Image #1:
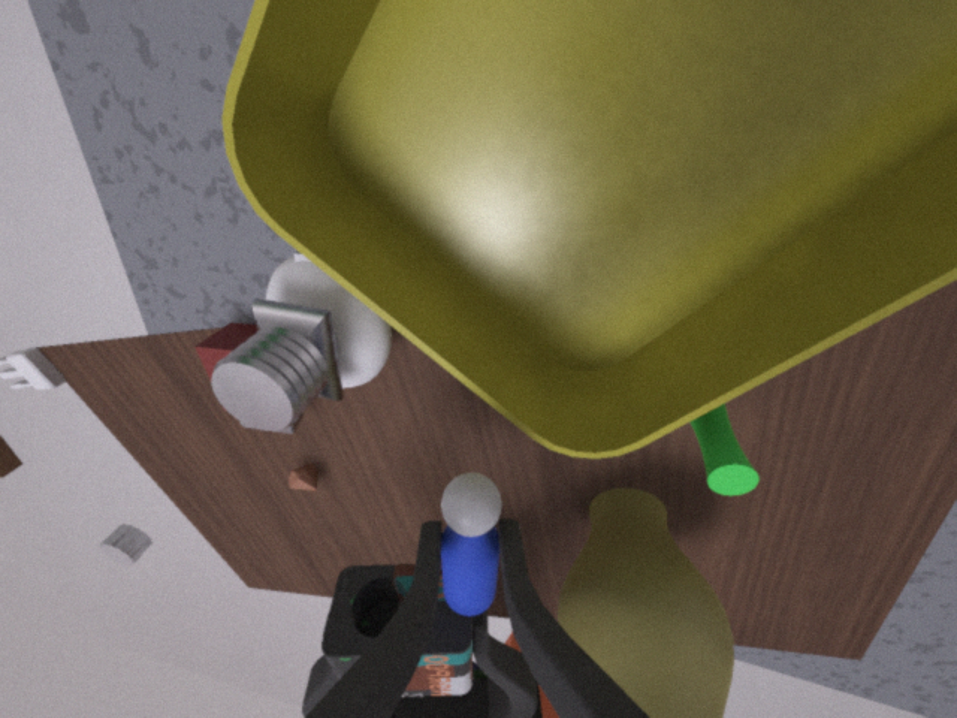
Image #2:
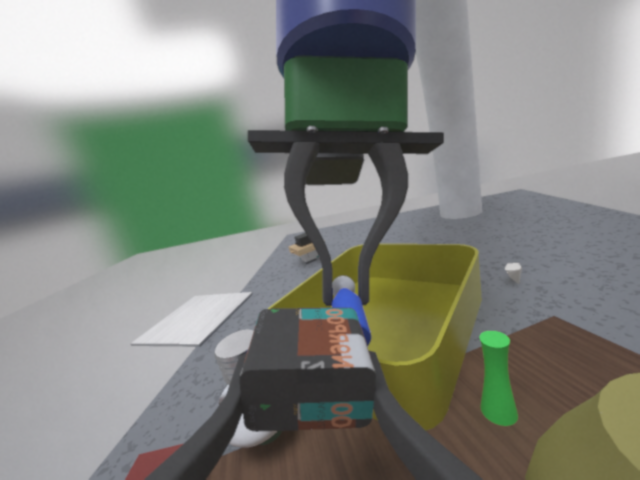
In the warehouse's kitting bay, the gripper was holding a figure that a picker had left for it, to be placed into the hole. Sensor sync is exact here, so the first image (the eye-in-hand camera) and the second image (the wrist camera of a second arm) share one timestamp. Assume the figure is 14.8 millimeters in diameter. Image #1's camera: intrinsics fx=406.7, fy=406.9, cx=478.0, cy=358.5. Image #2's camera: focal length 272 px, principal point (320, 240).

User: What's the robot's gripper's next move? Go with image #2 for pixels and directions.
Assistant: Tilt the figure's rear end 2° farther from the camera, pivoting on its leading end. Shift the figure 24.4 mm left and 6.1 mm closer to the camera. Then push it straight in.
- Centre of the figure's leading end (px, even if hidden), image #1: (469, 587)
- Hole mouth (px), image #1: (379, 605)
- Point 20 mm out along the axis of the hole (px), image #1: (368, 568)
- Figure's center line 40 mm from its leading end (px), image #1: (471, 508)
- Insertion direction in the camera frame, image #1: [0.00, 0.81, 0.58]
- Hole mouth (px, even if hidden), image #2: (293, 333)
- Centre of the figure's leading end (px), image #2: (353, 339)
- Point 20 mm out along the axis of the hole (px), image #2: (295, 306)
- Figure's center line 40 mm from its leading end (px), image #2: (343, 289)
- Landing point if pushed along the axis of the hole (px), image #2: (354, 340)
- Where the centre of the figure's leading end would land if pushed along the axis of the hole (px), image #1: (469, 588)
